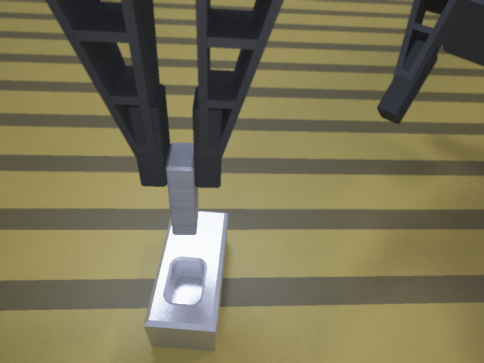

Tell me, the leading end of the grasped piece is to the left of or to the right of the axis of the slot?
right
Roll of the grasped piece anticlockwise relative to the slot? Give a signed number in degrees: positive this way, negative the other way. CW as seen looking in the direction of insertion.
5
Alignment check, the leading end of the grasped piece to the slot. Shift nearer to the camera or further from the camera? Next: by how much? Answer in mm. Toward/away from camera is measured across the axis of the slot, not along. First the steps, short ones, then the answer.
Bottom at x=186, y=221, slot at x=185, y=279
Gap along the axis ≈ 29.0 mm
Pushed straight in, it lands at x=189, y=258
Its miss has a component of 21.0 px further from the camera
Scale that way ≈ 1.93 px/mm
Offset = 21.0 / 1.93 = 10.9 mm
So: nearer, 10.9 mm
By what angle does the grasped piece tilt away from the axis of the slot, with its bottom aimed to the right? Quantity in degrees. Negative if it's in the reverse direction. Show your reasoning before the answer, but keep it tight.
Bottom at x=186, y=221
30 mm back along its center line: x=182, y=165
If it were straight, that would be at x=181, y=170
The difference has a component of 2.2 px to the right
At about 2.87 px/mm, that's 2.2 / 2.87 = 0.8 mm
Its tail end leans asin(0.8 / 30) = 2° that way, so its bottom points to the left
So: -2
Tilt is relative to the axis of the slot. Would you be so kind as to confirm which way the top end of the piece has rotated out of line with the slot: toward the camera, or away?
Away
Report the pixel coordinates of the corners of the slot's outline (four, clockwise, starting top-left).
x=173, y=257, x=205, y=260, x=199, y=303, x=164, y=301
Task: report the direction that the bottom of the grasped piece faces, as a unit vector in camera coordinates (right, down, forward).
[-0.06, 0.74, 0.67]
